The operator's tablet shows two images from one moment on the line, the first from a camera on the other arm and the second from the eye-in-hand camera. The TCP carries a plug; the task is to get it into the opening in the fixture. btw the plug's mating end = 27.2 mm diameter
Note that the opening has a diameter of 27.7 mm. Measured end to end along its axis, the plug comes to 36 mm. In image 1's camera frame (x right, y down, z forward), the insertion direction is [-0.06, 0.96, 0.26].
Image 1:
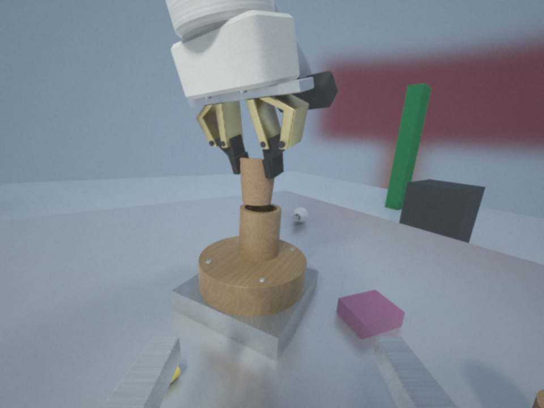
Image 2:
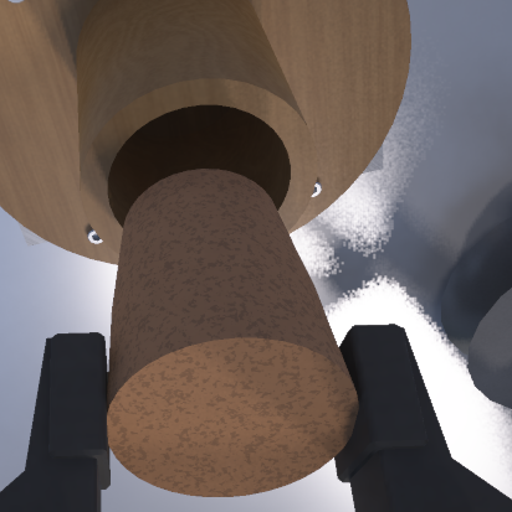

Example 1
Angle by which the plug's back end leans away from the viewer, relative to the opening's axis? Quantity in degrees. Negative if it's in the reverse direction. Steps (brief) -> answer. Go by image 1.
If it were straight, the plug would be seen about 75° from end-on
It's seen about 78° from end-on
Its back end leans 78 - 75 = 3° away from the viewer, so its leading end points toward the viewer
So: 3
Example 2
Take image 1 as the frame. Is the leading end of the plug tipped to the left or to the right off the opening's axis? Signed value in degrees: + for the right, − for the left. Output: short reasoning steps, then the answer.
Leading end at (256, 202)
30 mm back along its center line: (258, 166)
If it were straight, that would be at (258, 166)
The difference has a component of 0.5 px to the left
At about 1.25 px/mm, that's 0.5 / 1.25 = 0.4 mm
Its back end leans asin(0.4 / 30) = 1° that way, so its leading end points to the right
So: 1
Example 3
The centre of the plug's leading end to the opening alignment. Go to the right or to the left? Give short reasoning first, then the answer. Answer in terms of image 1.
Leading end at (256, 202), opening at (260, 207)
Gap along the axis ≈ 5.2 mm
Pushed straight in, it lands at (256, 208)
Its miss has a component of 4.2 px to the left
Scale that way ≈ 1.19 px/mm
Offset = 4.2 / 1.19 = 3.5 mm
So: right
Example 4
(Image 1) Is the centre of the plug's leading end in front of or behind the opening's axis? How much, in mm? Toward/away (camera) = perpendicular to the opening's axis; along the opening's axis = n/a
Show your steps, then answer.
Image 1: leading end at (256, 202), opening at (260, 207)
Image 2: leading end at (200, 234), opening at (199, 185)
Let g be the gap along the axis, d the offset away from image 1's camera, and s the offset to the right in image 1
s ≈ -3.6 mm
In image 1 it looks 4.0 mm out along the axis: 0.96 g + 0.27 d = 4.0
In image 2 it looks 7.2 mm out along the axis: 0.6 g - 0.71 d - 0.37 s = 7.2
Solving: g = 5.2 mm, d = -3.8 mm
So: 3.8 mm in front
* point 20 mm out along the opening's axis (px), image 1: (262, 184)
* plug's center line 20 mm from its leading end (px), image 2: (215, 328)
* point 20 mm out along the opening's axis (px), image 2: (219, 275)
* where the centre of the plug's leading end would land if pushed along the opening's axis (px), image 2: (196, 213)
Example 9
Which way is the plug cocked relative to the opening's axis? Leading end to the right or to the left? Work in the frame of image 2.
right
